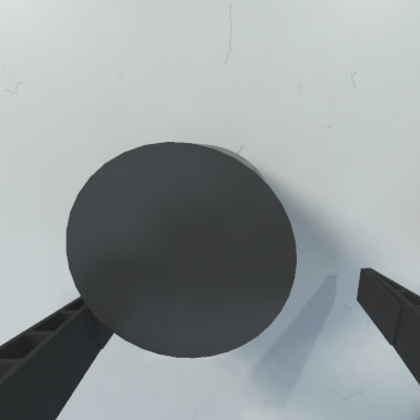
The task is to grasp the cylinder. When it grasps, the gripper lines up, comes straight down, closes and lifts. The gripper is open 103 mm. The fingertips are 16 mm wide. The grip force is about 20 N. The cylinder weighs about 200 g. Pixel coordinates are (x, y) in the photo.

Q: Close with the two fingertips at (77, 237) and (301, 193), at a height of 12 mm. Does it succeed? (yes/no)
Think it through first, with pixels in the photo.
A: Way in: clear.
The fingers overlap it by 46 mm from their tips.
Width at the pads: 69 mm
Once gripped, the pads press on it head-on.
Weight: about 200 g
Center of mass: (196, 238), 6 mm horizontally from the middle of where it's gripped
The pads can hold that.
Answer: yes
